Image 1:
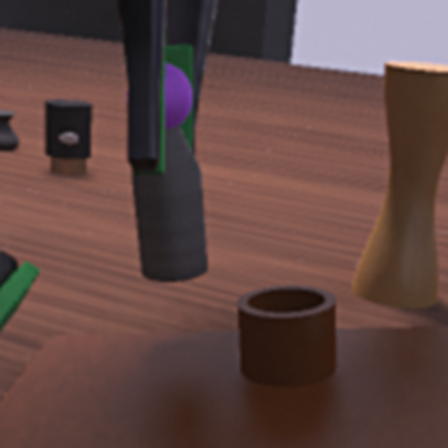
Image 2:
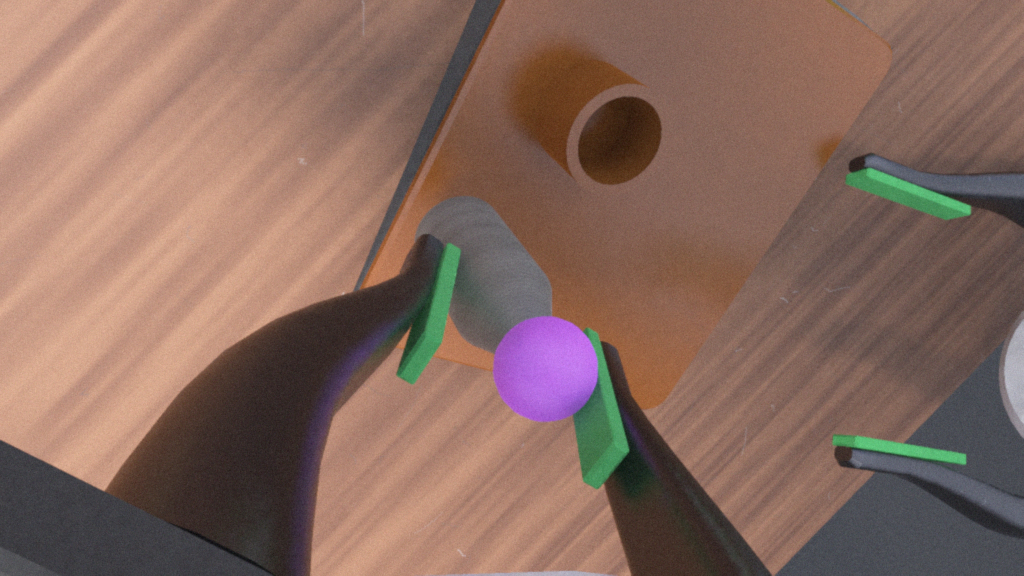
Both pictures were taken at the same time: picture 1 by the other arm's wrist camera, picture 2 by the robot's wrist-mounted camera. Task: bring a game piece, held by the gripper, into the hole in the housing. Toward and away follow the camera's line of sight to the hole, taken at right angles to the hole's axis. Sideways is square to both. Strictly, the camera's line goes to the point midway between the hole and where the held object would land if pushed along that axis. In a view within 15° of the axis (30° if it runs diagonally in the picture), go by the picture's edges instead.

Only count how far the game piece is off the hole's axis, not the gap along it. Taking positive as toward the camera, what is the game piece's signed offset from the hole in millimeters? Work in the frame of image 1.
-24 mm
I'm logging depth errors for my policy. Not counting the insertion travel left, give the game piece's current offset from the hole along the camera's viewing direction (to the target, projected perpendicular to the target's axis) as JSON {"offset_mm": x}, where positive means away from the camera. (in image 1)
{"offset_mm": 24}
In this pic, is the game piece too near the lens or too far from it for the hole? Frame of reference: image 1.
Too far
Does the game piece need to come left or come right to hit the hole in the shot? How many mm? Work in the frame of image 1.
Right, 25 mm
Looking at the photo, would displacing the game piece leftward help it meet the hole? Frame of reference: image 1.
No
